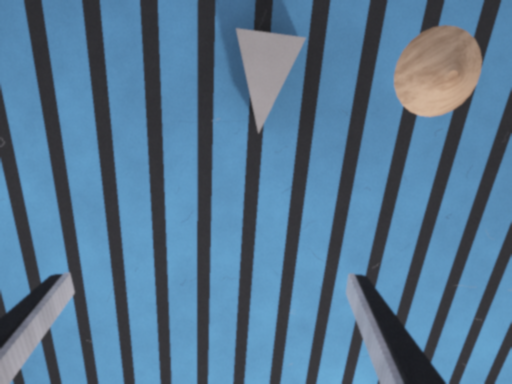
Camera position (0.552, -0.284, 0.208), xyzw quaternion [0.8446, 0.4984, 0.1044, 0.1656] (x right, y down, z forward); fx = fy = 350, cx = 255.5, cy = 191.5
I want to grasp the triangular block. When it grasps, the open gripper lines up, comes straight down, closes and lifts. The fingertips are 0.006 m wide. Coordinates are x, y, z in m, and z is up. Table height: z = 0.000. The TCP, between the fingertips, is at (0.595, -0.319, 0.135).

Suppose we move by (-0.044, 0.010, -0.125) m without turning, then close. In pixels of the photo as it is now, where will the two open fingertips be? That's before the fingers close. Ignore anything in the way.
(143, 69) and (272, 70)

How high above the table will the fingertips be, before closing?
0.010 m

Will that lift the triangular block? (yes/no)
no
